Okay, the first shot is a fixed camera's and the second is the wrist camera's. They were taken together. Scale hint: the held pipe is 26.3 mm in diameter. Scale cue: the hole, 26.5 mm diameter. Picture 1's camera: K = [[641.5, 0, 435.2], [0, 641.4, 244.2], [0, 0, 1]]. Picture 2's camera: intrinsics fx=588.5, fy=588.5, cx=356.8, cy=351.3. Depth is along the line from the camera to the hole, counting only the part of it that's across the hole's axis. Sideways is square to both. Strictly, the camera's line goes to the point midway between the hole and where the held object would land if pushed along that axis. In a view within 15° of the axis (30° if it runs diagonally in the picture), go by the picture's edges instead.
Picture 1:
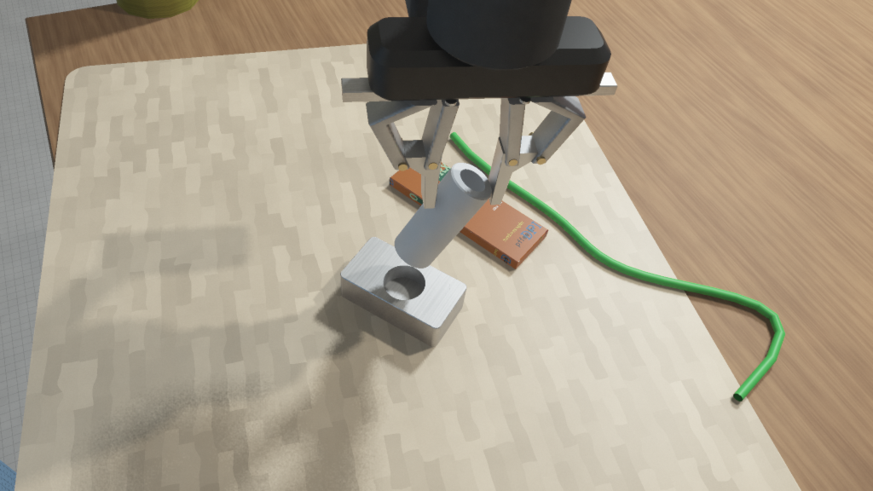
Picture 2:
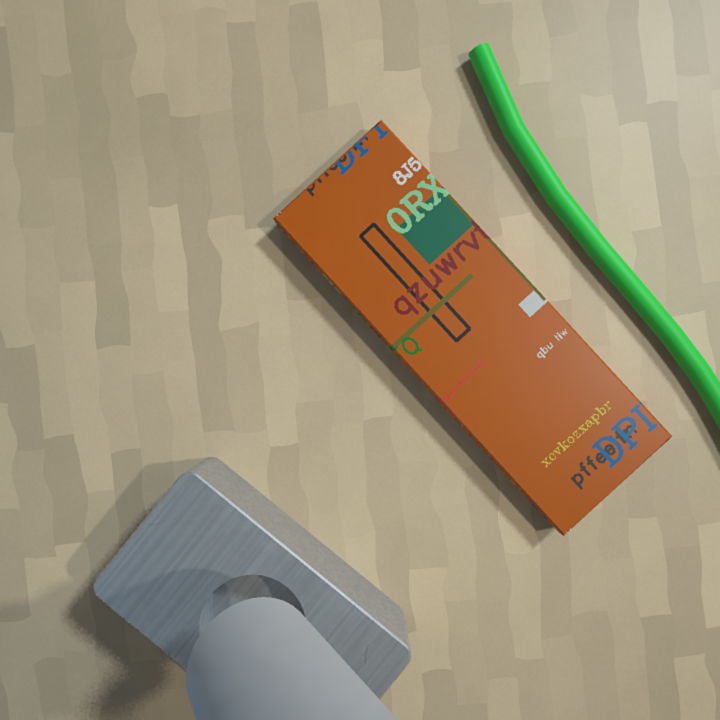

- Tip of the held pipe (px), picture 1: [413, 250]
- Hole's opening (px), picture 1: [404, 282]
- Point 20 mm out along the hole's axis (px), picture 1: [406, 263]
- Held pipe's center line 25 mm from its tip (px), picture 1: [434, 225]
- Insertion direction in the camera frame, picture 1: [-0.09, 0.61, 0.78]
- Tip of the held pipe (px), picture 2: [253, 664]
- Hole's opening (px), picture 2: [252, 628]
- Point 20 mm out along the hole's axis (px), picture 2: [235, 672]
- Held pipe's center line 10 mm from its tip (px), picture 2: [267, 688]
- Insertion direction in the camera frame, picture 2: [0.01, 0.01, 1.00]
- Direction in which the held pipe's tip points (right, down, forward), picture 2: [-0.43, 0.02, 0.90]
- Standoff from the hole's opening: 26.0 mm
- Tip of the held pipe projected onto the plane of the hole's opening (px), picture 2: [272, 608]
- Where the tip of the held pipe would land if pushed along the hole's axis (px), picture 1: [411, 275]

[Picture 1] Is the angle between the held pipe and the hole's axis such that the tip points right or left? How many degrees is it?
25° left

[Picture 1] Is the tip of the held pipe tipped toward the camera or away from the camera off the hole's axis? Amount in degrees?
6° toward

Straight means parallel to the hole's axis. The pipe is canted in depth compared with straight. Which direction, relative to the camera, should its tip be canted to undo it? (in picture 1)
Away from the camera

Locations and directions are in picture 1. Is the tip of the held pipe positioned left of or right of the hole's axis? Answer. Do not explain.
Right

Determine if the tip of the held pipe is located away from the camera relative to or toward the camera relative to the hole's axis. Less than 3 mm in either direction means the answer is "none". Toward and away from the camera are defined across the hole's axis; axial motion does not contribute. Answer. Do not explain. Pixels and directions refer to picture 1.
Away

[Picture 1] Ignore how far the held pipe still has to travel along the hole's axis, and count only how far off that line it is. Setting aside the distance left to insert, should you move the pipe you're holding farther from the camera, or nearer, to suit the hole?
Nearer

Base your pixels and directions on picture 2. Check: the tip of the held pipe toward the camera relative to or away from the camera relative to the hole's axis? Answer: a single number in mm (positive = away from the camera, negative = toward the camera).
-6.3

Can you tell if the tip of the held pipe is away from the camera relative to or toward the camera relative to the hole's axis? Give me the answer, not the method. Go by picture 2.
Toward

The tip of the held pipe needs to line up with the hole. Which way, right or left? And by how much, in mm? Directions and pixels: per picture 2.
2.8 mm left

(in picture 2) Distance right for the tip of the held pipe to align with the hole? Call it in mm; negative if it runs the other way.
-2.8
